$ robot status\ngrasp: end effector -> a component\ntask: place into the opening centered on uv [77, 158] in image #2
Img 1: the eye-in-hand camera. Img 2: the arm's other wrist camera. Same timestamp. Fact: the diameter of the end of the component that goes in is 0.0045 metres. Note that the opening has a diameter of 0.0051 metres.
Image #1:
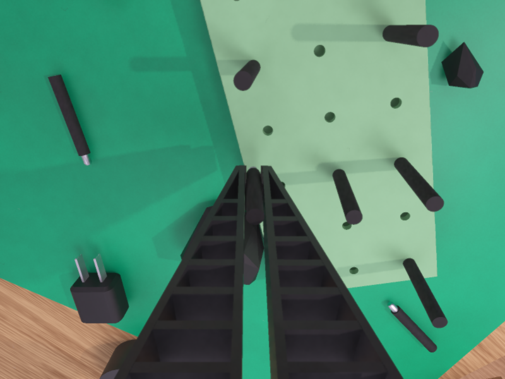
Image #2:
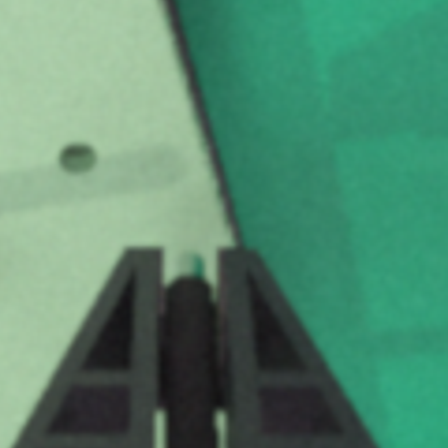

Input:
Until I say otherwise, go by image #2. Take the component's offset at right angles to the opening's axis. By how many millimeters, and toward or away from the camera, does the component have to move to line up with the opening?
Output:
12.7 mm toward the camera.
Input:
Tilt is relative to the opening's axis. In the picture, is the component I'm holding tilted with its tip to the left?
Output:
No
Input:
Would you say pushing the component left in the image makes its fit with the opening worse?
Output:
No
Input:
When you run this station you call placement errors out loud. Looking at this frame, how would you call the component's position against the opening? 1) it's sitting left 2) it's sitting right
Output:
2
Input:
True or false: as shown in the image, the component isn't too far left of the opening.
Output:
True
